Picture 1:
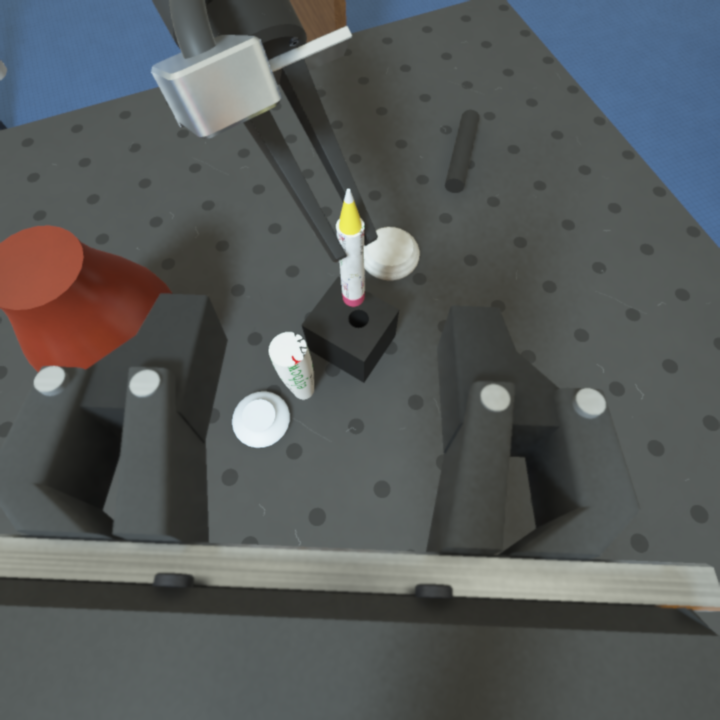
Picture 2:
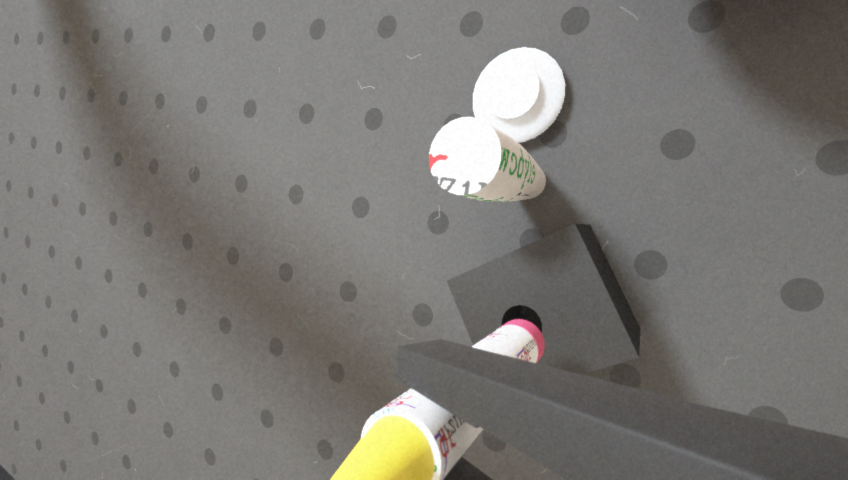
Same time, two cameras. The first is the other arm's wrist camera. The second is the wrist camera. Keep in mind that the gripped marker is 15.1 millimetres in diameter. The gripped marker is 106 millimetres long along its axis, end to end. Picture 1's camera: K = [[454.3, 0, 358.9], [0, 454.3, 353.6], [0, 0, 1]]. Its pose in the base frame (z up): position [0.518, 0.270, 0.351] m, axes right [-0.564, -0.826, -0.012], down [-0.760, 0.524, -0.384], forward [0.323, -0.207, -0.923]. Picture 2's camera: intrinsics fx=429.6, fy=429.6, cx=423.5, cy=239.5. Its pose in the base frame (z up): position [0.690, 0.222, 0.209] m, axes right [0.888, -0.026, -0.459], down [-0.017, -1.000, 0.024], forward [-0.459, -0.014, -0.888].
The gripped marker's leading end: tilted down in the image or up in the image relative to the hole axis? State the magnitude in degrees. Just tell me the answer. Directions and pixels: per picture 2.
0°
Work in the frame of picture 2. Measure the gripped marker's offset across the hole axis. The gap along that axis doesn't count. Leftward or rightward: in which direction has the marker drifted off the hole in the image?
Rightward
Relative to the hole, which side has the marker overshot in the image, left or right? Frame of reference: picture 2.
Right
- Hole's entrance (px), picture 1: (358, 318)
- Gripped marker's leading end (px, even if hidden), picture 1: (353, 297)
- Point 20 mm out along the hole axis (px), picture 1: (358, 306)
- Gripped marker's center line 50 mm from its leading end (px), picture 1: (351, 256)
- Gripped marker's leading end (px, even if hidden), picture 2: (521, 341)
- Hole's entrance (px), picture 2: (521, 325)
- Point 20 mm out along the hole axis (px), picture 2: (506, 337)
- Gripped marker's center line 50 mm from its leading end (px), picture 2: (464, 394)
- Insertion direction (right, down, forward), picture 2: [0.46, -0.02, 0.89]
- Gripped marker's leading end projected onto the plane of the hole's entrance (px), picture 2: (537, 327)
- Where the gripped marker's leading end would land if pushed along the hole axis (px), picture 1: (354, 312)
